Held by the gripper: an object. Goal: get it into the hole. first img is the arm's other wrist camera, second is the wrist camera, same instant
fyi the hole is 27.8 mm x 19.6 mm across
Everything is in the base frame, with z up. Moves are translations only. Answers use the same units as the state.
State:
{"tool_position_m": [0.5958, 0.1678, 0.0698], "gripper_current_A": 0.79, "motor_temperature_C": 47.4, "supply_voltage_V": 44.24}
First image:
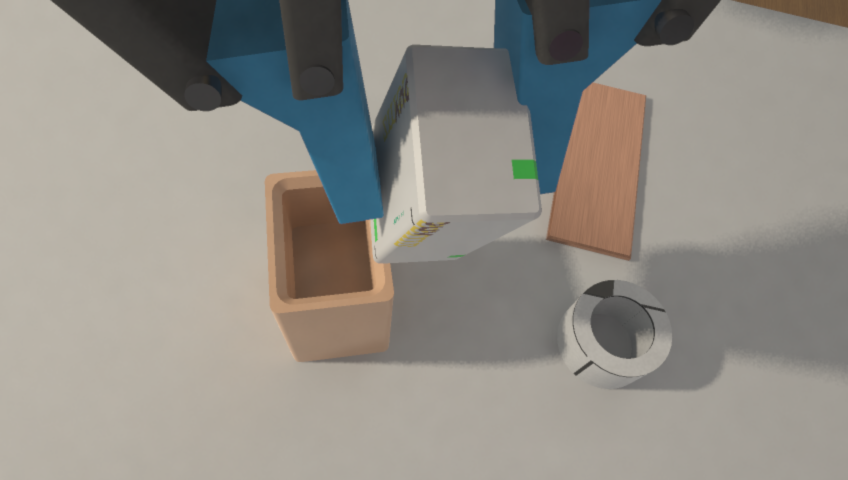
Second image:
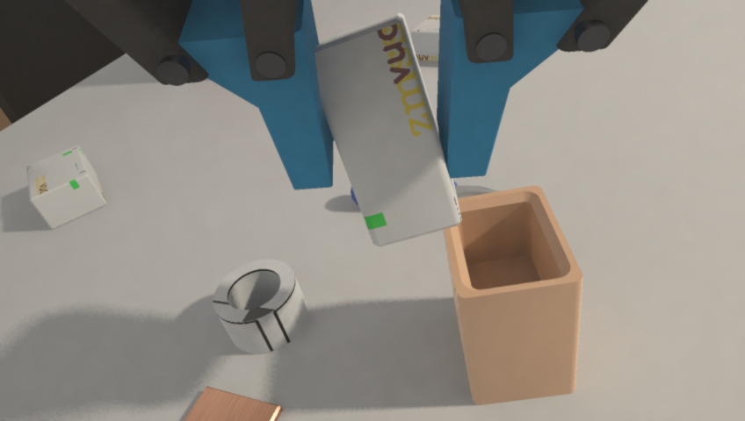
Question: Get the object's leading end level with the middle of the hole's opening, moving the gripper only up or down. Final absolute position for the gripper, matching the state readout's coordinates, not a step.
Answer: [0.5958, 0.1678, 0.0579]
